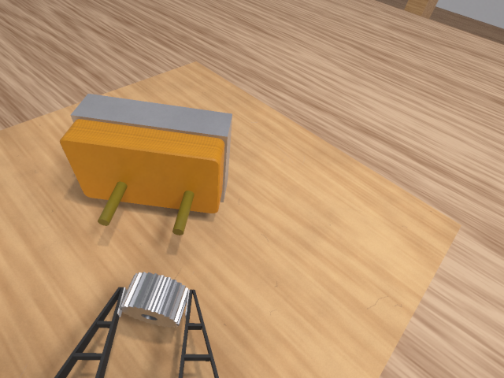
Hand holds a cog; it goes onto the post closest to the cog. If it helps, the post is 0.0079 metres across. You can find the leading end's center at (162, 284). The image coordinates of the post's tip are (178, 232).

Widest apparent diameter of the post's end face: 11 px
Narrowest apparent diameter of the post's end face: 6 px
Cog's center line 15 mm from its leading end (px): (152, 309)
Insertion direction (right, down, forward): [0.08, -0.74, 0.67]
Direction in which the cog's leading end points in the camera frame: [0.19, -0.77, 0.61]
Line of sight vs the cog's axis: 74°
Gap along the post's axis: 39.4 mm
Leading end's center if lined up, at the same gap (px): (162, 285)
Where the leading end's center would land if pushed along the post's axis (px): (177, 230)

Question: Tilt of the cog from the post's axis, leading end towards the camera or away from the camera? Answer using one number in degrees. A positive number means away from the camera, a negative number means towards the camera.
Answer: -5

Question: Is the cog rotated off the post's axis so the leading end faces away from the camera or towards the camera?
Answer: Towards

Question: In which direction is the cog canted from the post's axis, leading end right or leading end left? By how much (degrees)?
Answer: Right, 5°

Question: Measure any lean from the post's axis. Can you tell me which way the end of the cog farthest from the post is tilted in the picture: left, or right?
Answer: Left

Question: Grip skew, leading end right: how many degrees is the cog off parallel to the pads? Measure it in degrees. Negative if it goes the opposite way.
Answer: 12
